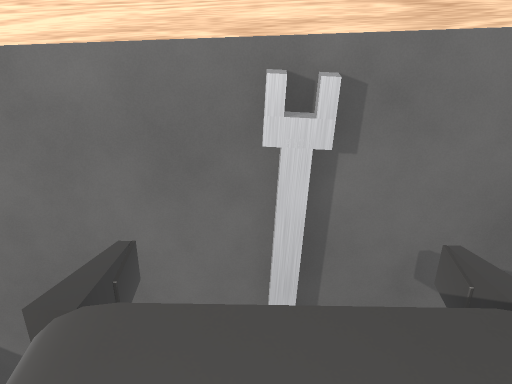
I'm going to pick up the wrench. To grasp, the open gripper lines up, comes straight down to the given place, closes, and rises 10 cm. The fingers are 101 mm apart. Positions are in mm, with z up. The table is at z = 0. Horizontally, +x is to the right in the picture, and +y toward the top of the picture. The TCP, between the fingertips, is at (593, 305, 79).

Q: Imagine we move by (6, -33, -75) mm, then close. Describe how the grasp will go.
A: It's held firmly, and lifts cleanly.
